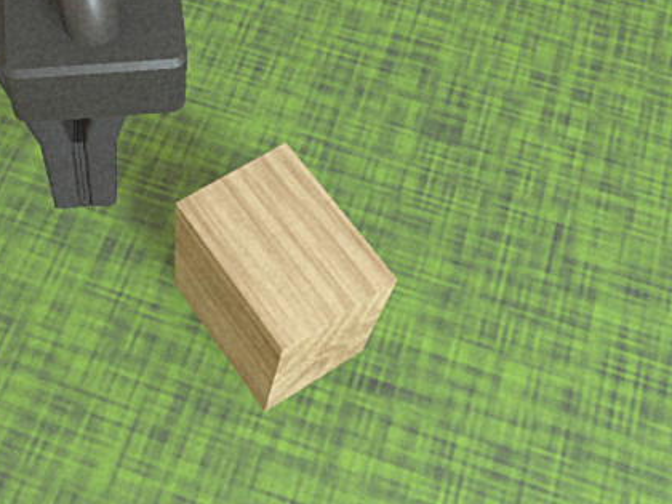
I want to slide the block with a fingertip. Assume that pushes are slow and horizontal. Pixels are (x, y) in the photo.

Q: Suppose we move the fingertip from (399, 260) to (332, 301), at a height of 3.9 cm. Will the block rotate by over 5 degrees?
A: Yes.
